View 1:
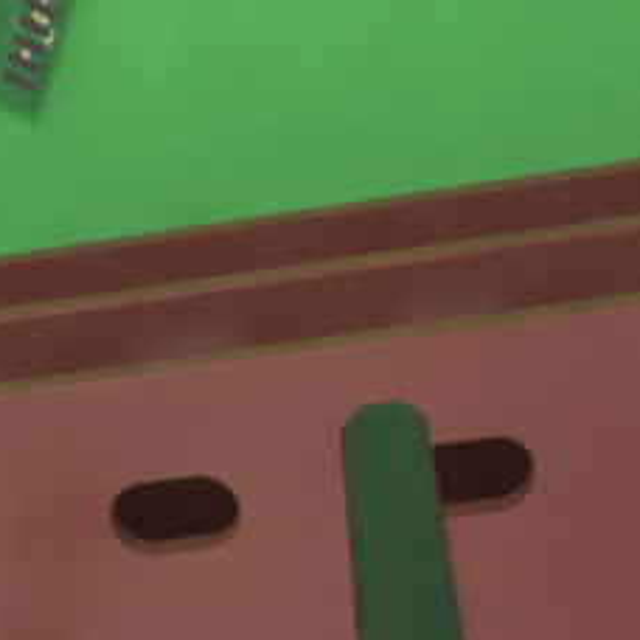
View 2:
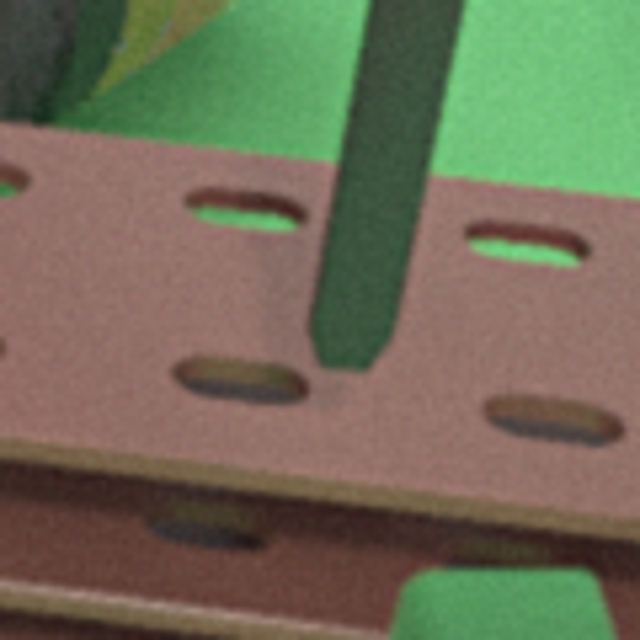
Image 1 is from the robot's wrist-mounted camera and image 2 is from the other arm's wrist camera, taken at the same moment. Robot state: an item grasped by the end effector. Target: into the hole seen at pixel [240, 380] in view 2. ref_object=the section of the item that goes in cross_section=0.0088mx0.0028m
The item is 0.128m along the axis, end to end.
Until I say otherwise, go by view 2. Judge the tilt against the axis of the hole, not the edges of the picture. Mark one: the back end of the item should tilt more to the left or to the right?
right
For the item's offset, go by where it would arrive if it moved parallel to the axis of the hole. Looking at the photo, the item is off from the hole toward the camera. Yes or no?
Yes
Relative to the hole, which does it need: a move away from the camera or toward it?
away
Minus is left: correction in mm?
-10.0 mm
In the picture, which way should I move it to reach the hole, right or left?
left
